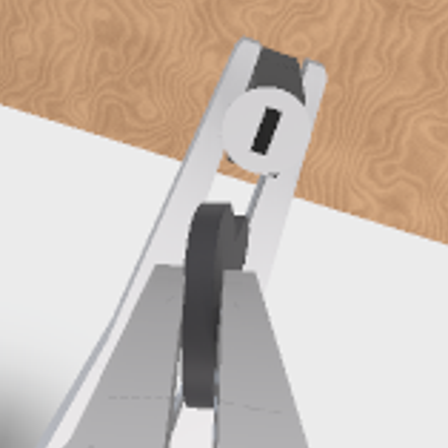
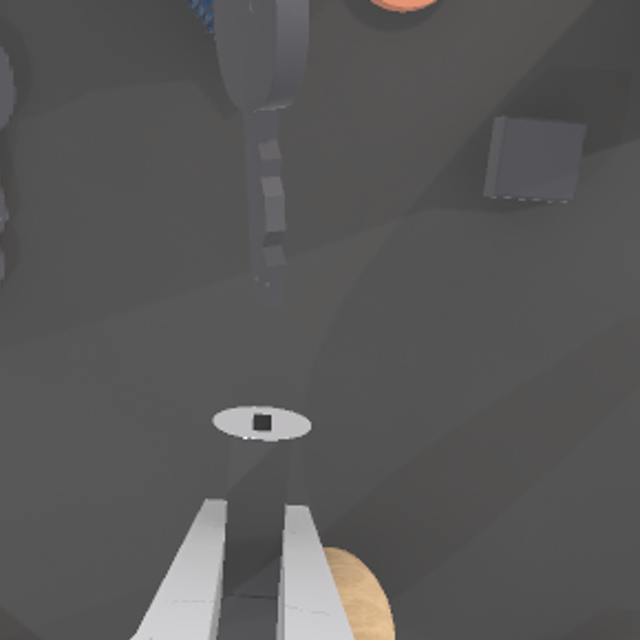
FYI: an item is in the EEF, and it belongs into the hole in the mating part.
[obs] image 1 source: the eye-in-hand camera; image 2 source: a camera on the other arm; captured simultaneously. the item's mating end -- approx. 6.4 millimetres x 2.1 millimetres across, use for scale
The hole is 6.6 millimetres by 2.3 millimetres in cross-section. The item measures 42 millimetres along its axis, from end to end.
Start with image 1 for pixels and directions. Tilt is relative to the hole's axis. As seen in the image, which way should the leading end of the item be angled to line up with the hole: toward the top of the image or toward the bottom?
top
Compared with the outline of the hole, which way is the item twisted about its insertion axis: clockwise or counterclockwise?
It's twisted counterclockwise.
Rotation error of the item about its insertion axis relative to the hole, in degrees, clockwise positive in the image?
-19
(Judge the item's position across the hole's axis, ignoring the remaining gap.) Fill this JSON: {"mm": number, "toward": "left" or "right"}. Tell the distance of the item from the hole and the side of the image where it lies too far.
{"mm": 3.2, "toward": "left"}
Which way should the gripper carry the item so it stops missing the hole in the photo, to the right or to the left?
It should carry it to the right.
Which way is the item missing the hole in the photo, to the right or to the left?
It's missing it to the left.
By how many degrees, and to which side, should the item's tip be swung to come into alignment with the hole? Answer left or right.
6 degrees, left
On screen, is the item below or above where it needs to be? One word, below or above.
below
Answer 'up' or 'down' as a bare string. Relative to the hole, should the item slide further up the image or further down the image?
up
